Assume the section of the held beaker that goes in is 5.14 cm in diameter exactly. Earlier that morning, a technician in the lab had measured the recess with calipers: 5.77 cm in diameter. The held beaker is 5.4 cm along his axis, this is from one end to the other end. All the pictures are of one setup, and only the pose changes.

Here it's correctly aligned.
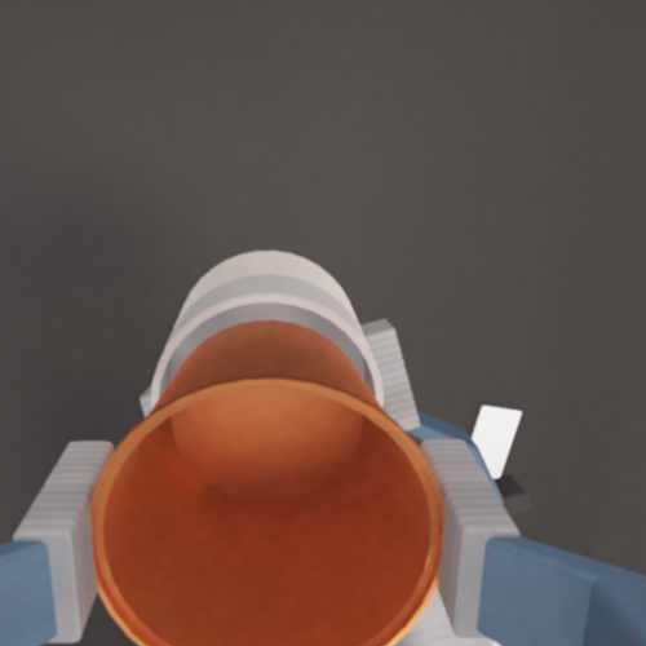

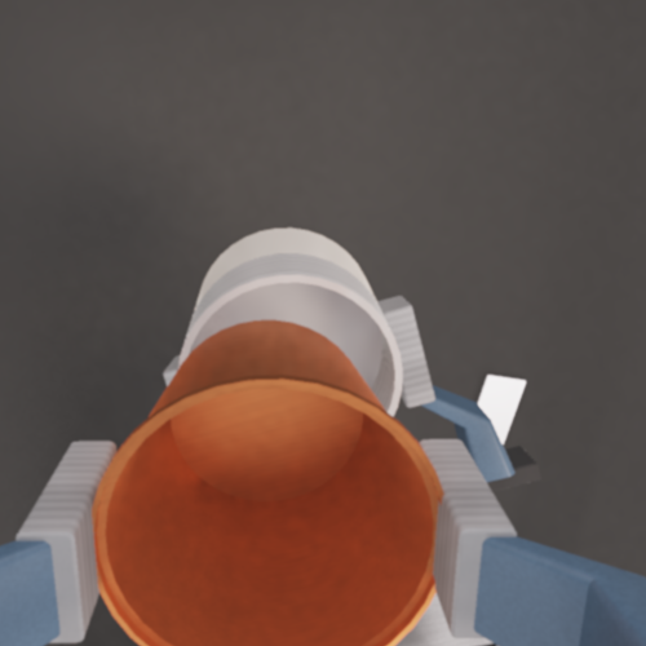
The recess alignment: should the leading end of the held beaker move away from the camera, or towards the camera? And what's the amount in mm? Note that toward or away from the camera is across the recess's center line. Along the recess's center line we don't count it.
towards, 2.8 mm

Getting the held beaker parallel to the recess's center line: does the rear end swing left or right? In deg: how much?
left, 0.8 degrees

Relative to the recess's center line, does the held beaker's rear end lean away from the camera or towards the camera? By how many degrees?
towards, 2.9 degrees
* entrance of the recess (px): (290, 383)
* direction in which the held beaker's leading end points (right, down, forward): [-0.03, -0.28, 0.96]

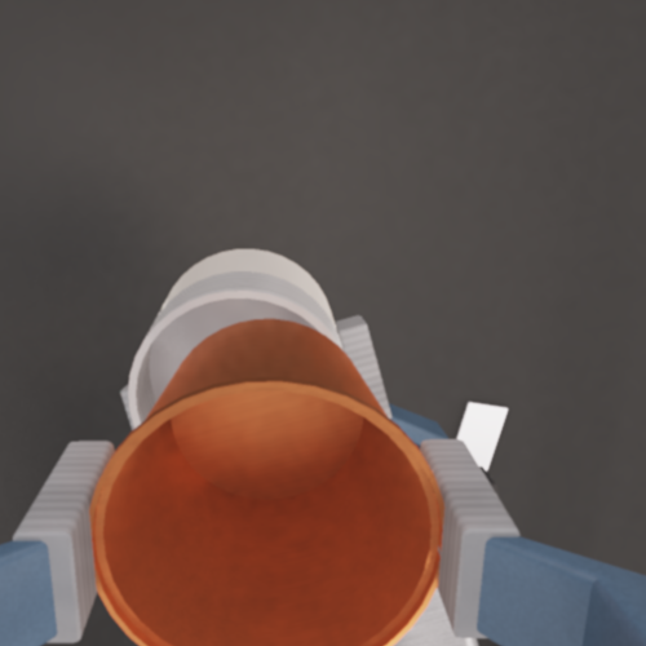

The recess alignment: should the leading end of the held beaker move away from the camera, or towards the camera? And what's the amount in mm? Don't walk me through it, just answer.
away, 1.6 mm

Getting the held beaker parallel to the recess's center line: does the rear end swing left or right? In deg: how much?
left, 0.1 degrees

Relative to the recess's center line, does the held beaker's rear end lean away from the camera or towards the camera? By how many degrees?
away, 0.8 degrees
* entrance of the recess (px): (241, 399)
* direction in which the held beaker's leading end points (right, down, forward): [-0.02, -0.29, 0.96]

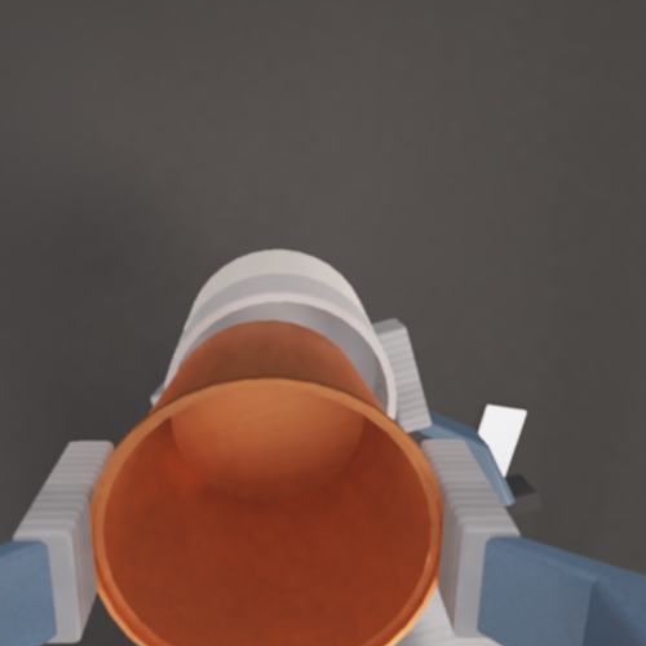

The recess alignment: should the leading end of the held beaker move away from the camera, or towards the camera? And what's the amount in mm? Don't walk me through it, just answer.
towards, 0.2 mm

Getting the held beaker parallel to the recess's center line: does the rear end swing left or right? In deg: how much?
0.0 degrees

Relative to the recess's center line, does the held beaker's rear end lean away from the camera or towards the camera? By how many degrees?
0.0 degrees
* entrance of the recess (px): (280, 405)
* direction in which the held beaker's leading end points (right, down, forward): [-0.02, -0.28, 0.96]

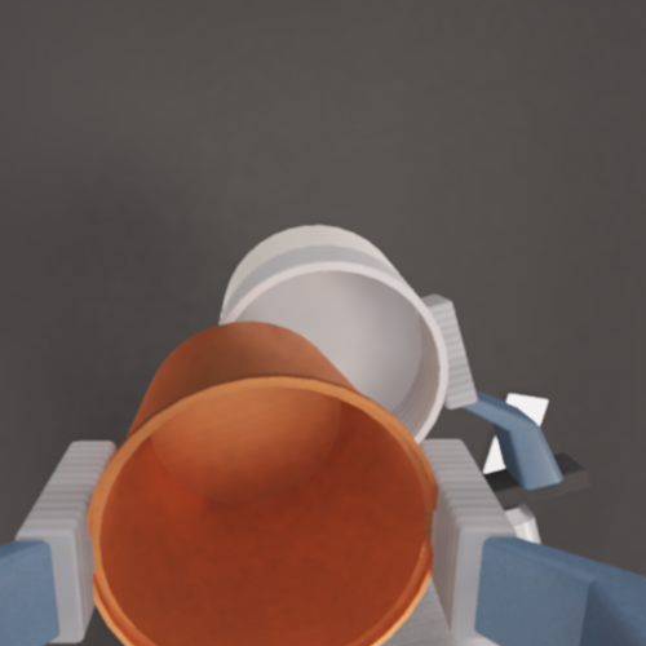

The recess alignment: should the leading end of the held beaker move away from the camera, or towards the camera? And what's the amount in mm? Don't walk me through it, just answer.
towards, 7.5 mm

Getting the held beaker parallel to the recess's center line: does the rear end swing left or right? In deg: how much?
left, 6.1 degrees

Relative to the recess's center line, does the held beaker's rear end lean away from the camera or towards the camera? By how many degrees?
0.0 degrees
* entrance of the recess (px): (329, 378)
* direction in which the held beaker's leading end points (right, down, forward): [-0.12, -0.27, 0.96]

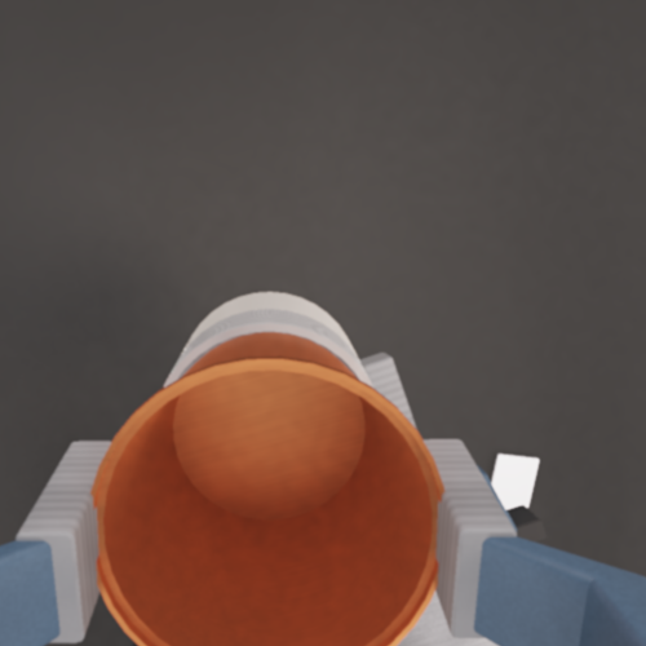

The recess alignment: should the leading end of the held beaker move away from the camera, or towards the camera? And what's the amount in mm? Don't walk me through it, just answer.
away, 3.7 mm

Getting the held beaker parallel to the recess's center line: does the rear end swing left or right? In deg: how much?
0.0 degrees

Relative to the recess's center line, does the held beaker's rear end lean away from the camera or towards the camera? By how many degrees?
0.0 degrees
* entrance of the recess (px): (268, 437)
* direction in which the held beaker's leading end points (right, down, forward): [-0.01, -0.17, 0.99]

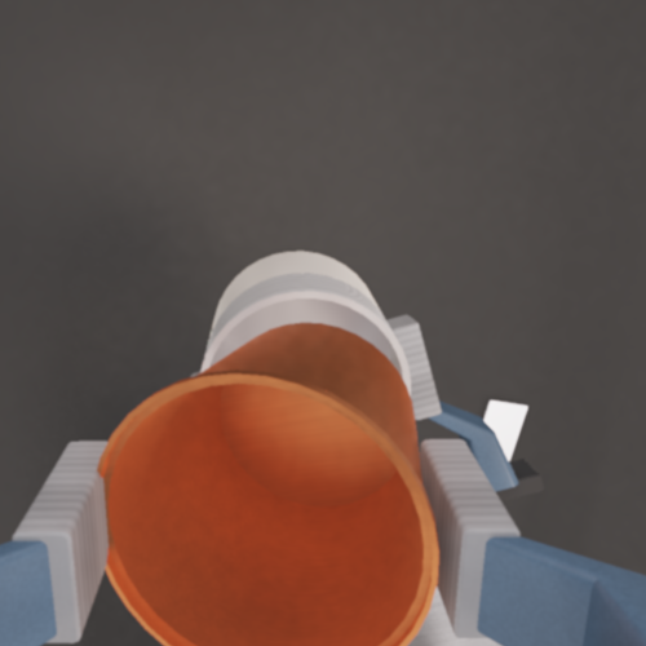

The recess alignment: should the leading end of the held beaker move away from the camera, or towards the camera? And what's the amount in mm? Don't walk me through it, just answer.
away, 2.9 mm

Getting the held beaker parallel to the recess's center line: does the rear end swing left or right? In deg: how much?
right, 14.7 degrees

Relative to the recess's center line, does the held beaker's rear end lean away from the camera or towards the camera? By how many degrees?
towards, 3.0 degrees
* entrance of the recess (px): (305, 394)
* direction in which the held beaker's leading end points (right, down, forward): [0.24, -0.26, 0.94]

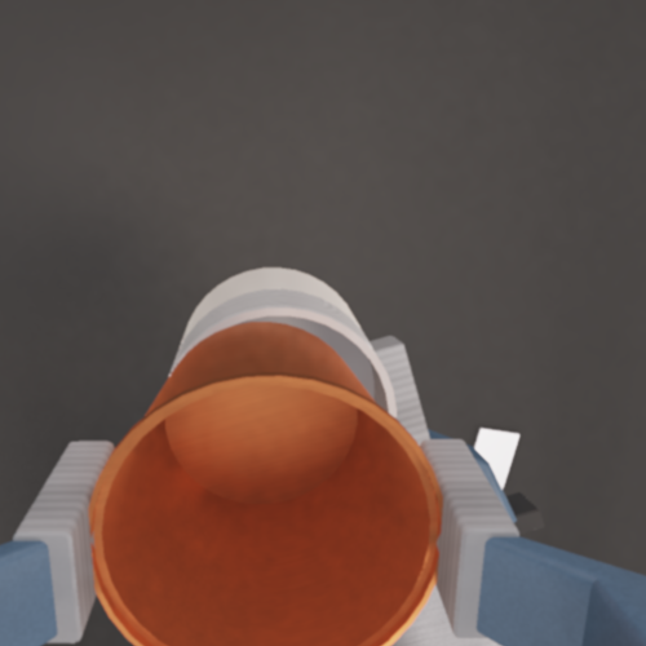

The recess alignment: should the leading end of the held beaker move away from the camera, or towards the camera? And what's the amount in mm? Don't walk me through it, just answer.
away, 2.4 mm

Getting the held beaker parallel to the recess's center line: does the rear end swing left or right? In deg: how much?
left, 0.4 degrees

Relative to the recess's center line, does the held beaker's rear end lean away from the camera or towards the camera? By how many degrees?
away, 1.7 degrees
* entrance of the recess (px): (278, 422)
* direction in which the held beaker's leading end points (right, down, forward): [-0.05, -0.26, 0.96]
